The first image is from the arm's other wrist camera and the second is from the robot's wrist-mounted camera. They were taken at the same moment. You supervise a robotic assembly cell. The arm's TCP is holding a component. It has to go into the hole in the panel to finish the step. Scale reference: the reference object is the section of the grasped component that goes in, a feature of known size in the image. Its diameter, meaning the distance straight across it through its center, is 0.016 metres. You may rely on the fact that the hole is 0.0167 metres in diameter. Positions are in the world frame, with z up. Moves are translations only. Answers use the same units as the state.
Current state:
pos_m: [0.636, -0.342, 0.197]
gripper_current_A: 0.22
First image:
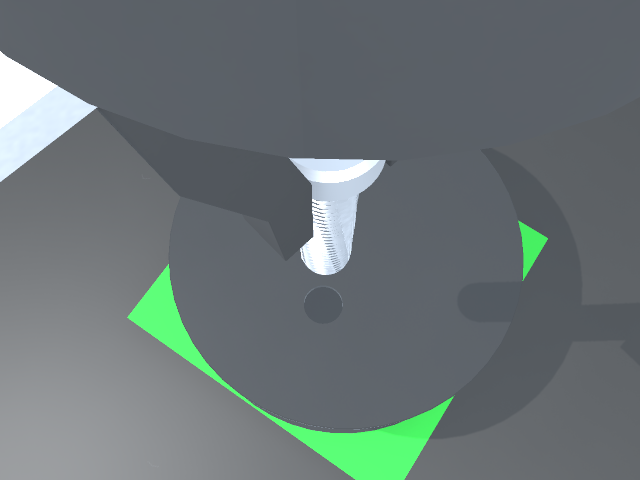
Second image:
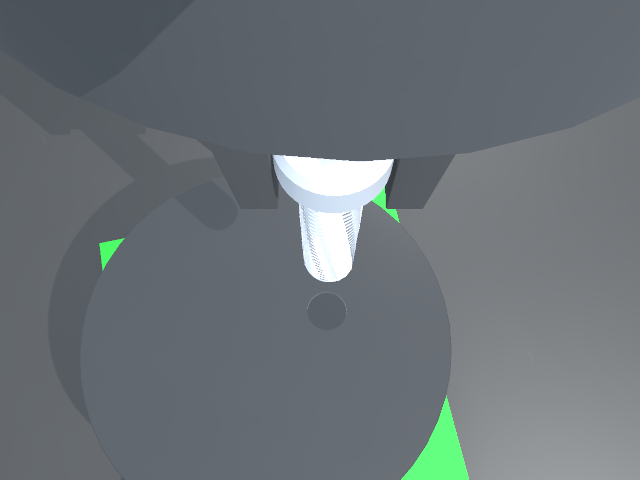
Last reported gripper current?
0.22 A
